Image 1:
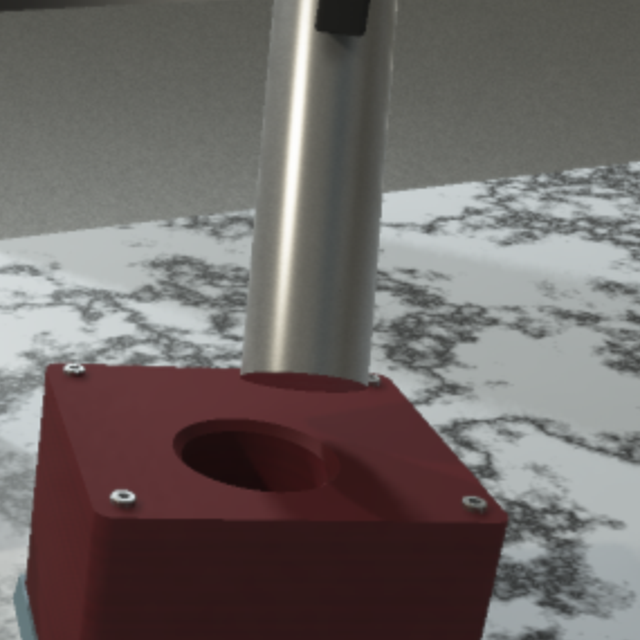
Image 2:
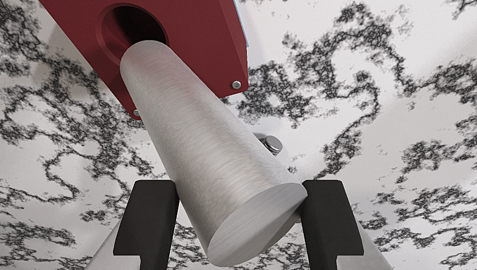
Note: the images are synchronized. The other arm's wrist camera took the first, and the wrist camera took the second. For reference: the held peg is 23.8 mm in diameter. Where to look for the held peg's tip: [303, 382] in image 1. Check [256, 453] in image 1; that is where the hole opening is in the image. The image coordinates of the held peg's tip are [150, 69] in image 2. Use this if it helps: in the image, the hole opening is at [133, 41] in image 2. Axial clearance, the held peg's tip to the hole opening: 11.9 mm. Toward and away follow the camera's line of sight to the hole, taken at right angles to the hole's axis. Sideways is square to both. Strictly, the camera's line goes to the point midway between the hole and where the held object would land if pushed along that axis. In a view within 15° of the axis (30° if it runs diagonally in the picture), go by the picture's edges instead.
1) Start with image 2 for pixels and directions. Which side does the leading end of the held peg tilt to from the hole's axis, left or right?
Left
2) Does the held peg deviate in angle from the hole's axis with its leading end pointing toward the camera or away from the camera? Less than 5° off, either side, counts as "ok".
Away
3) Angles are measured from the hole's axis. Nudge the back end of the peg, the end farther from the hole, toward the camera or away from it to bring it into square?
Away from it
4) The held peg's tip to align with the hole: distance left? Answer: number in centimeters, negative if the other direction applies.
1.1
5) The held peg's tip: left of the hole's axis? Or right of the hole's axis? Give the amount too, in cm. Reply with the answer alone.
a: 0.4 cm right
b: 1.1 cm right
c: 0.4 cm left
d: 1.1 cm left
b
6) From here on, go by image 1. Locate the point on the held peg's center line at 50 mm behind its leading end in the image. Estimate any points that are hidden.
[325, 125]
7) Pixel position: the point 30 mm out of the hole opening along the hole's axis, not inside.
[279, 301]
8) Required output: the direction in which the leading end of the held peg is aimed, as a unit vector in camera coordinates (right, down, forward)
[-0.10, 0.98, -0.16]
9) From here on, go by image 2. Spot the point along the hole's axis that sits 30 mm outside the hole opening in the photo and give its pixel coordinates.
[108, 77]
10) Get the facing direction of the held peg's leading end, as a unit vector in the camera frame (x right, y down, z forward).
[-0.49, -0.55, 0.67]
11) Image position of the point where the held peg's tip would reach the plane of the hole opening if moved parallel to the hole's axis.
[157, 55]
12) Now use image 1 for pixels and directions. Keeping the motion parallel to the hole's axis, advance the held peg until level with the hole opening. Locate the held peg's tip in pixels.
[294, 440]
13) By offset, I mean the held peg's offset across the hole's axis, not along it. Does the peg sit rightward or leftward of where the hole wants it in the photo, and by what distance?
Rightward, 7 mm
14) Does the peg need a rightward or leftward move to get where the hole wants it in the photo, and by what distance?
Leftward, 7 mm
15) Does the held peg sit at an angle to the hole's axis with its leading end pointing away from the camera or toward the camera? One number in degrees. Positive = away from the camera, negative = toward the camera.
-30
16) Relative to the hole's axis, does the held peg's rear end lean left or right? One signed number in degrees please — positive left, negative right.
4
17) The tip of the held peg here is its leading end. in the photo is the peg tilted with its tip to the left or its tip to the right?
right
